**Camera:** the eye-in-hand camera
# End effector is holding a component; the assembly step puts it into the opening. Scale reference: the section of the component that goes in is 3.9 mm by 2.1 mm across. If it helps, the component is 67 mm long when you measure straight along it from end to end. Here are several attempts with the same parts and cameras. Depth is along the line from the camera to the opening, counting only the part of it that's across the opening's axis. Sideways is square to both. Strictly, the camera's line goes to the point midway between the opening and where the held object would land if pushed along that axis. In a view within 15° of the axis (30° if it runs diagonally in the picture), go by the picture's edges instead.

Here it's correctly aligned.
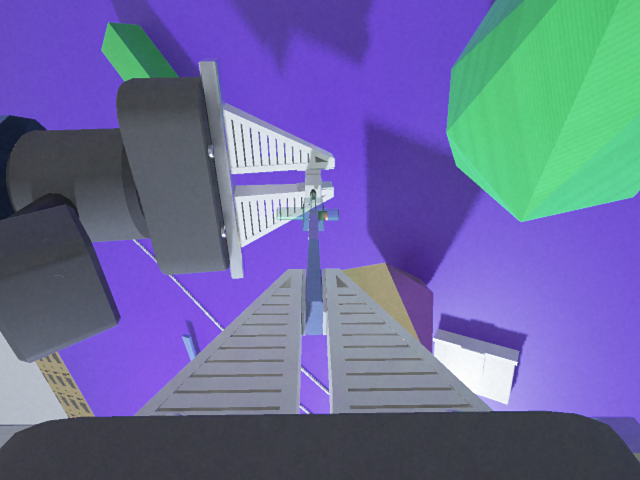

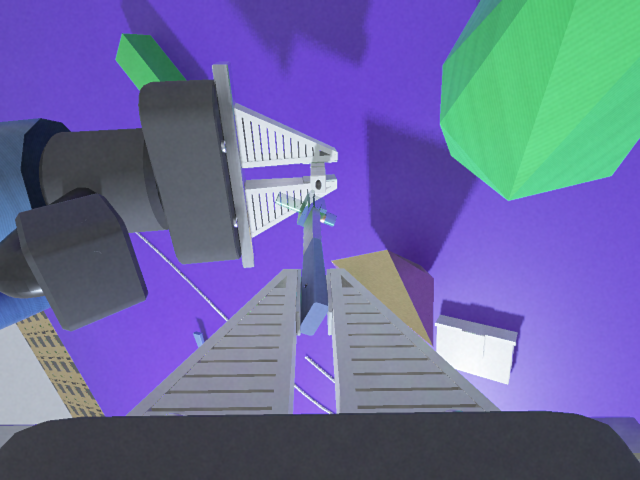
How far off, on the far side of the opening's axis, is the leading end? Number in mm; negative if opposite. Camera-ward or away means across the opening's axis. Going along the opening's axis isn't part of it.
-2
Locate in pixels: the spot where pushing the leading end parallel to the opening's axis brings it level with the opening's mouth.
[311, 179]

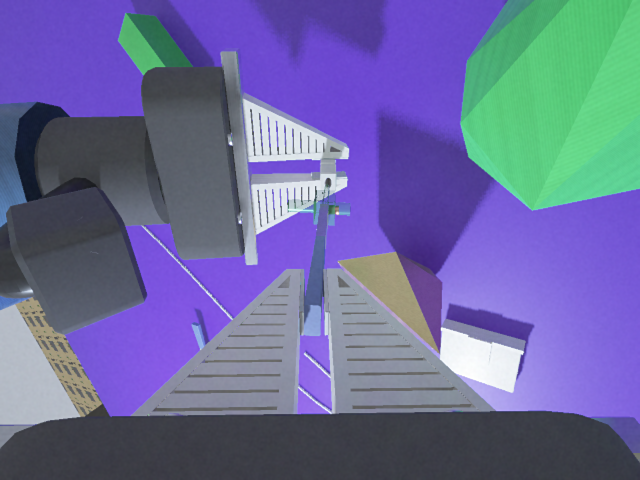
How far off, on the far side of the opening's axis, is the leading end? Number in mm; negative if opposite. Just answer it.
-1
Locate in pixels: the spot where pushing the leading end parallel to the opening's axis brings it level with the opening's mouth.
[326, 179]

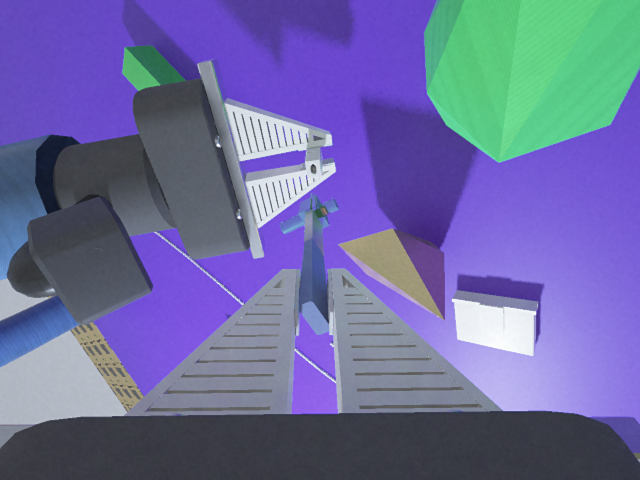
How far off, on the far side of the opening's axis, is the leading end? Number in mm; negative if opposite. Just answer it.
4
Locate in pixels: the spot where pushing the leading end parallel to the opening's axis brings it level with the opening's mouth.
[314, 177]

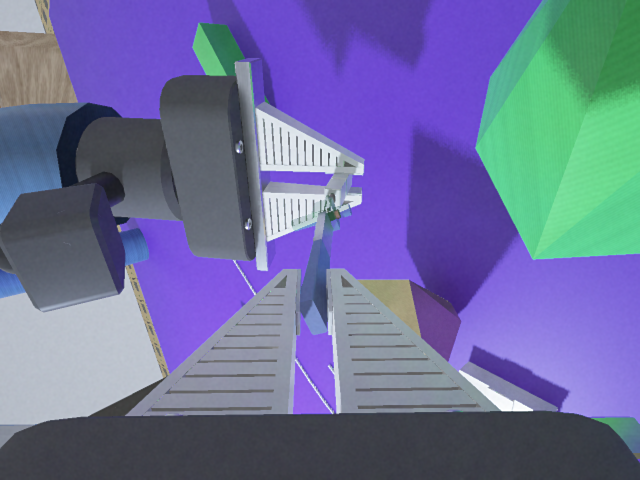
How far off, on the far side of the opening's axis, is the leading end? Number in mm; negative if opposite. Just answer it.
1
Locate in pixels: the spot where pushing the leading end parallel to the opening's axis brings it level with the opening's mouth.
[329, 198]

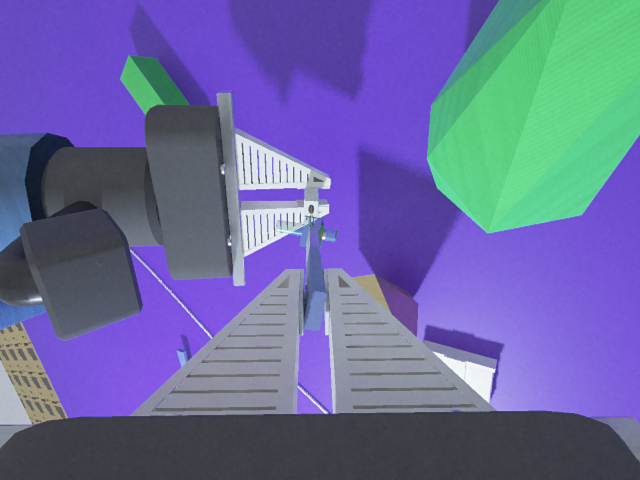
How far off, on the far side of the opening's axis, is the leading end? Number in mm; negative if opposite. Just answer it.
-3
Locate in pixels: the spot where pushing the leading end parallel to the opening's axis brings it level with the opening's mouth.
[311, 203]

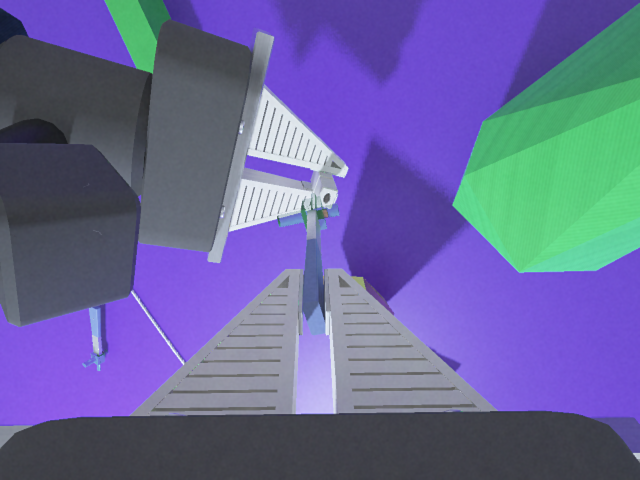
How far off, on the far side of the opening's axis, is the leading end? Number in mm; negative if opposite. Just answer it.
-2
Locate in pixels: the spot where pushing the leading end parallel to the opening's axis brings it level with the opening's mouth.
[313, 196]

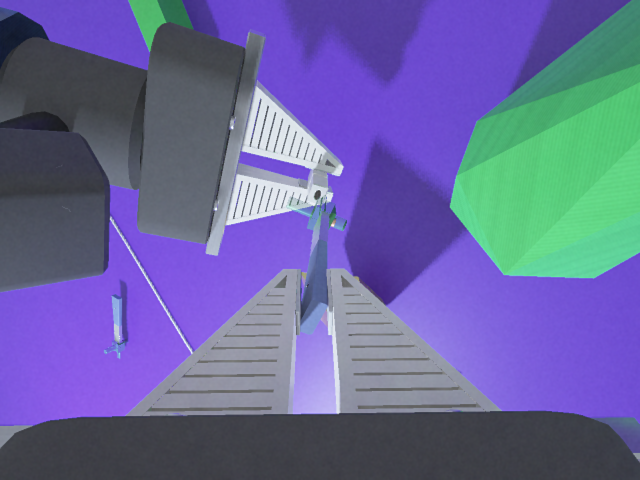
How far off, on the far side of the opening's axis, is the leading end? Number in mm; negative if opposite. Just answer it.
0
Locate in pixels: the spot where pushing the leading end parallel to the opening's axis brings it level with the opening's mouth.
[323, 195]
